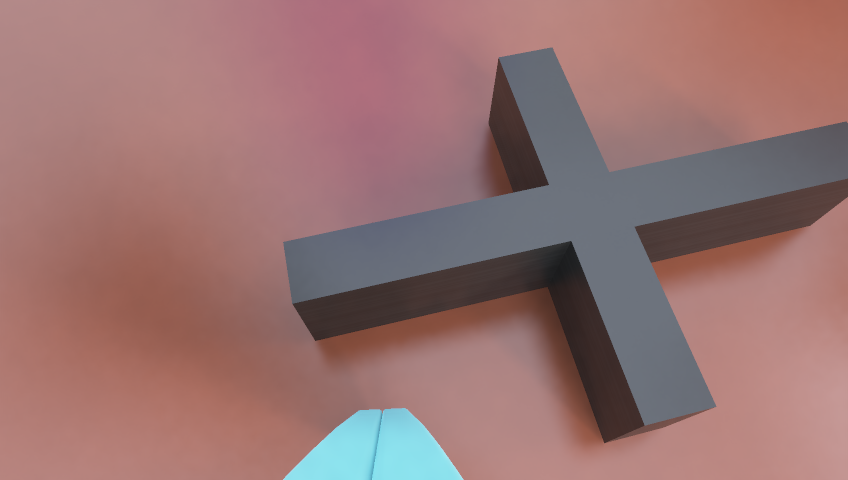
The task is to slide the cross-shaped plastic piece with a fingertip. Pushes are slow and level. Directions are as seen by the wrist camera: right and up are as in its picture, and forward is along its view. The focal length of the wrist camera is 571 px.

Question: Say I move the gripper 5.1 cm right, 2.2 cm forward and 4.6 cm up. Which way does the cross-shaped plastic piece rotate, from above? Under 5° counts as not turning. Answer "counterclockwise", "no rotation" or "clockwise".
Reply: no rotation
